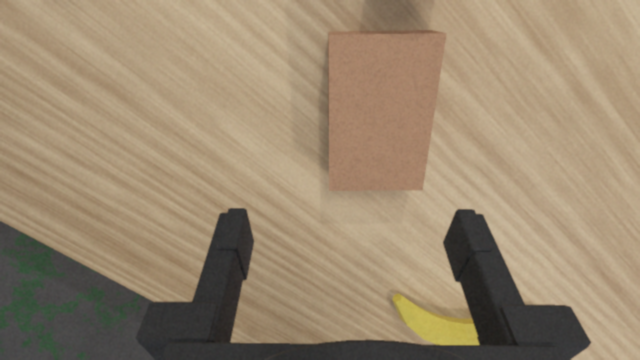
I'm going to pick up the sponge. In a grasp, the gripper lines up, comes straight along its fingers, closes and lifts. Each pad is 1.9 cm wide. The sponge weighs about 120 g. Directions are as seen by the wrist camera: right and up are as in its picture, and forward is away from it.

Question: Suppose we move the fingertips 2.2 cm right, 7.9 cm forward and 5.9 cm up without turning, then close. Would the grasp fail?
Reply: No.
